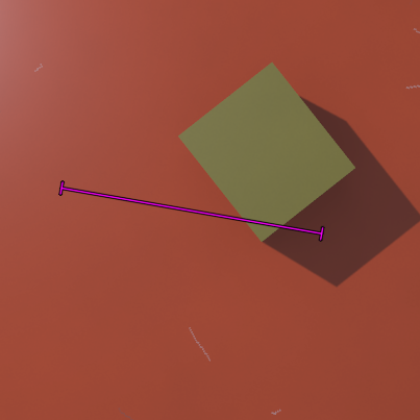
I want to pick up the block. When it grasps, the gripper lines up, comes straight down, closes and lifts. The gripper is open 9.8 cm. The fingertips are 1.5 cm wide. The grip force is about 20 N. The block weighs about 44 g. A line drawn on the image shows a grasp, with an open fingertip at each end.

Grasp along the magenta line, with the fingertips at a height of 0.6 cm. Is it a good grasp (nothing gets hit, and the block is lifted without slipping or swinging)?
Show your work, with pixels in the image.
Open fingertips: (61, 188) and (321, 233)
Way in: clear.
The fingers overlap it by 2.0 cm from their tips.
They meet a corner or a slope.
That's too steep for friction to hold.
Answer: No.
